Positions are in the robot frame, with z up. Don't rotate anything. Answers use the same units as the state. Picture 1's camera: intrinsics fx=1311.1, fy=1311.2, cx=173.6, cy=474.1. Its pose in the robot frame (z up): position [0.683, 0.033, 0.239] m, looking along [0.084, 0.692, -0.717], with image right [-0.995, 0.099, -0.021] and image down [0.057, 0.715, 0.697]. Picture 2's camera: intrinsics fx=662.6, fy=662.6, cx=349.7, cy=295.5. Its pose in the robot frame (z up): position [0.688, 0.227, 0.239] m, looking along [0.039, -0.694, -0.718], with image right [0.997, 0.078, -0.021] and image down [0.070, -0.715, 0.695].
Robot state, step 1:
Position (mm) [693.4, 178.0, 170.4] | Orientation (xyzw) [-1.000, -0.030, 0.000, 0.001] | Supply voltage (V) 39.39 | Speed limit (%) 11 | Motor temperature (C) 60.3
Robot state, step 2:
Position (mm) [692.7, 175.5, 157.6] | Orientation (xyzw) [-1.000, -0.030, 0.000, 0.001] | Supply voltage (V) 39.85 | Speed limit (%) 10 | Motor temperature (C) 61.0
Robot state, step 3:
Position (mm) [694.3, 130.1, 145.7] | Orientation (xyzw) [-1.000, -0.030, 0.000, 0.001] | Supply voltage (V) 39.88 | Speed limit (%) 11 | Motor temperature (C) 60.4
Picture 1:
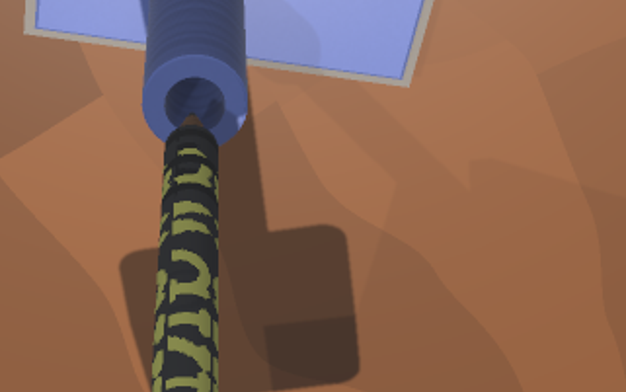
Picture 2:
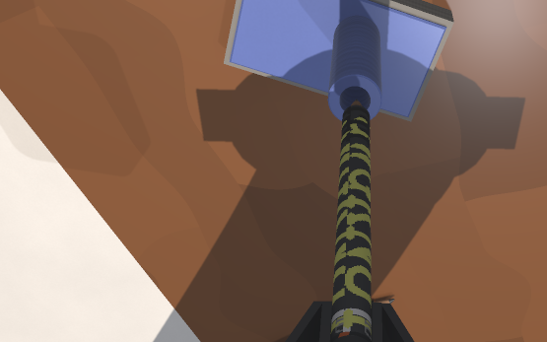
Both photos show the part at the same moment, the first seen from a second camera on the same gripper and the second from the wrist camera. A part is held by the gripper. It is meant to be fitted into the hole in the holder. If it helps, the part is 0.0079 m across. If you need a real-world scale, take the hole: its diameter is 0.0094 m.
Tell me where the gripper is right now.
[694.3, 130.1, 145.7]
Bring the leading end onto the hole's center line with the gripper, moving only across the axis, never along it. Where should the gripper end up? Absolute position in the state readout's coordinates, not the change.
[693.9, 129.3, 145.7]
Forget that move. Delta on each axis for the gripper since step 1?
[0.9, -47.9, -24.7]
